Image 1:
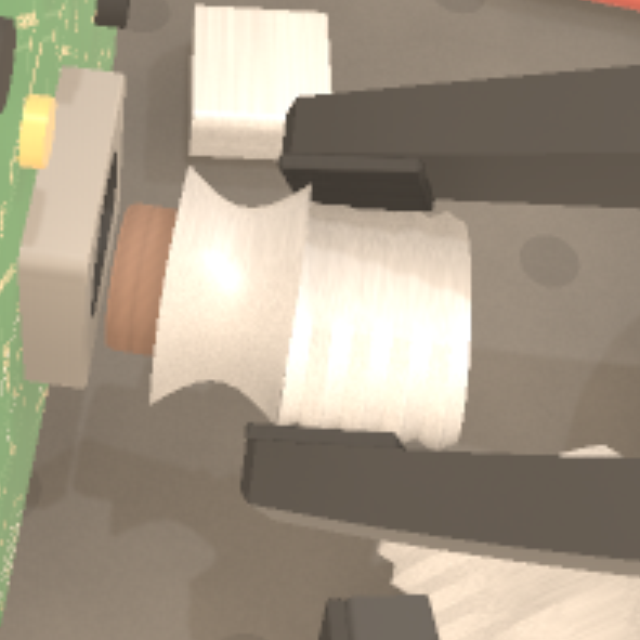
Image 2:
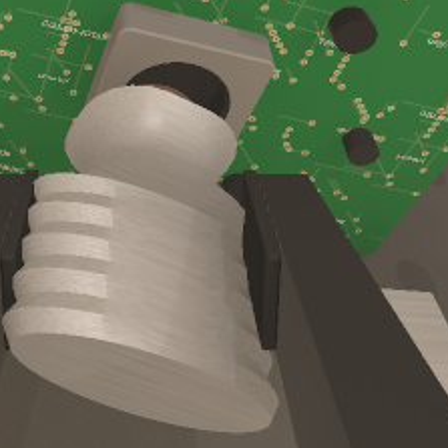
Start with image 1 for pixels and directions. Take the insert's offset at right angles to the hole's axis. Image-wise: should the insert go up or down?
Up
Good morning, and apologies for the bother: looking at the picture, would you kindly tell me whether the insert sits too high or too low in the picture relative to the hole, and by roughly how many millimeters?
Too low, by 4.4 mm
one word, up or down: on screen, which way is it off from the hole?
down
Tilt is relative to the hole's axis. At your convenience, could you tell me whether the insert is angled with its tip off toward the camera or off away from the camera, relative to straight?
Away
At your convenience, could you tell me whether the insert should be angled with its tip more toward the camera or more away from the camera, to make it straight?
Toward
